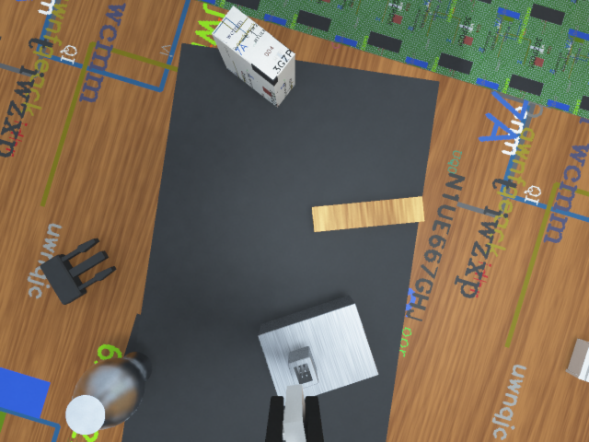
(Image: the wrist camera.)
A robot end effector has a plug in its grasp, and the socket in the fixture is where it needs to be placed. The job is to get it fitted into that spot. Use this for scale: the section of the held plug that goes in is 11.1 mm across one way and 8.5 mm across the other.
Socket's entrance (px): [303, 373]
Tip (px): [295, 394]
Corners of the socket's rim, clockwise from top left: [293, 367], [307, 362], [313, 380], [299, 384]
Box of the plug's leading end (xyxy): [286, 383, 304, 405]
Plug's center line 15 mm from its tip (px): [295, 414]
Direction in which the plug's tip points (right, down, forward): [0.02, 0.00, 1.00]
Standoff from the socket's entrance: 20.7 mm
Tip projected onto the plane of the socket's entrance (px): [295, 372]

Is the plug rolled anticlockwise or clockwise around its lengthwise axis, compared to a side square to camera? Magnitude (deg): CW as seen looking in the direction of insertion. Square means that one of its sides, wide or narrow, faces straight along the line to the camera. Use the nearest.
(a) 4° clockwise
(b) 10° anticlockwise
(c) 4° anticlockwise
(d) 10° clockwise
b

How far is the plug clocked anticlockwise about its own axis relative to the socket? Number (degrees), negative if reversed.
-9

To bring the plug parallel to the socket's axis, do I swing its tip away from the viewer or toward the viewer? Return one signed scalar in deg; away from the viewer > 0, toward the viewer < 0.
0

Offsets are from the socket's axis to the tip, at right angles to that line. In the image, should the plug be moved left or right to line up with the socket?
Right

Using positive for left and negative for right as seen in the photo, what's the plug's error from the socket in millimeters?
+4.9 mm

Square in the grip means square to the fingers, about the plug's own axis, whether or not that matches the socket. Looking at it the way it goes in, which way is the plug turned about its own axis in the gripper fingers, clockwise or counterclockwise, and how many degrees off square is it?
9° counterclockwise

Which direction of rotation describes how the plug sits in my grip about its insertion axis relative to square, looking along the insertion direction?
Counterclockwise

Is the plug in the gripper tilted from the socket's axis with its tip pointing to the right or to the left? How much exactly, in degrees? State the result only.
1° right

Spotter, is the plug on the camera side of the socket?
Yes
